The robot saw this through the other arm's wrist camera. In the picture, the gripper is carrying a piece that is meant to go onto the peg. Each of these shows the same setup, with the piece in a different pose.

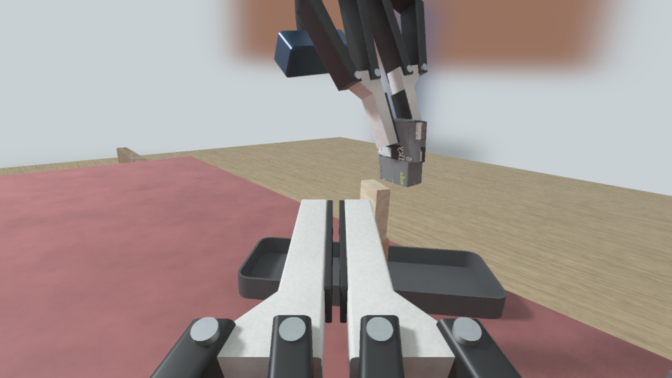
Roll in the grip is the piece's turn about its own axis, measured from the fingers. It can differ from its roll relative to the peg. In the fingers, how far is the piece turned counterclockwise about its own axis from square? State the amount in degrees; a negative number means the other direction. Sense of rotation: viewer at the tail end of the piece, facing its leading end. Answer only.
0

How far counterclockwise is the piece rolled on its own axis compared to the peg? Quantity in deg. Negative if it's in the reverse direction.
15
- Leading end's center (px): (399, 180)
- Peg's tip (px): (375, 184)
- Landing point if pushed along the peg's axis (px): (399, 182)
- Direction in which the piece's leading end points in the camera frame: [0.03, 0.95, 0.32]

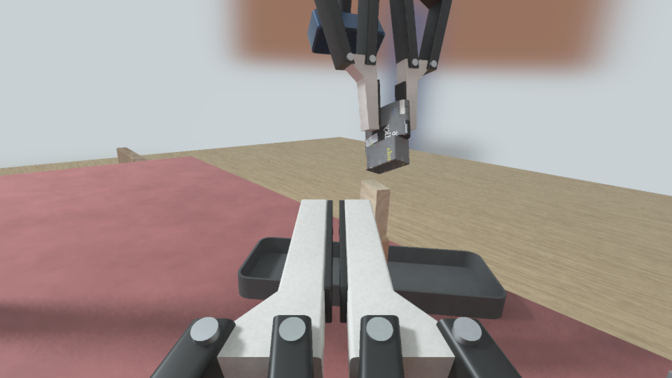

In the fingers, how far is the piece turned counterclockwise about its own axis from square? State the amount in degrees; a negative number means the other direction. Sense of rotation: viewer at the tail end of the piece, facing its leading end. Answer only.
18

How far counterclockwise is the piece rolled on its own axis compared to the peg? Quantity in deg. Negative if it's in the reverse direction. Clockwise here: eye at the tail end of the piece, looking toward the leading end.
14
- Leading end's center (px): (386, 167)
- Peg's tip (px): (375, 184)
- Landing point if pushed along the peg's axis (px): (385, 183)
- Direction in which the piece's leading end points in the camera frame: [-0.03, 0.96, -0.27]

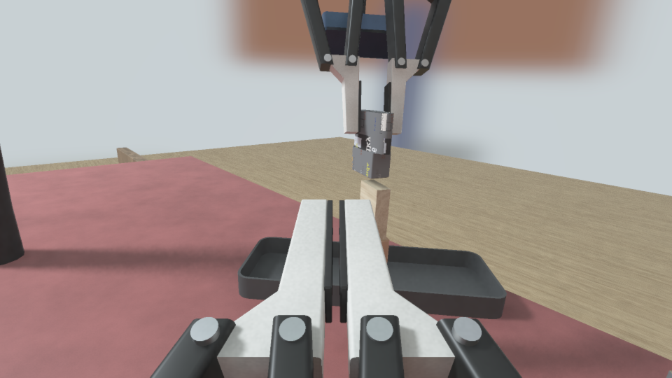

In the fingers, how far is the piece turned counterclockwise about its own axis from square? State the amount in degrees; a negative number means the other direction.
19

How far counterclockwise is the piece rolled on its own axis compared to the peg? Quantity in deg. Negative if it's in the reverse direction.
4
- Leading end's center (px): (369, 173)
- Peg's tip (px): (375, 184)
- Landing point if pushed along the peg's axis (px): (368, 181)
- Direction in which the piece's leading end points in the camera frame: [-0.04, 0.96, 0.29]
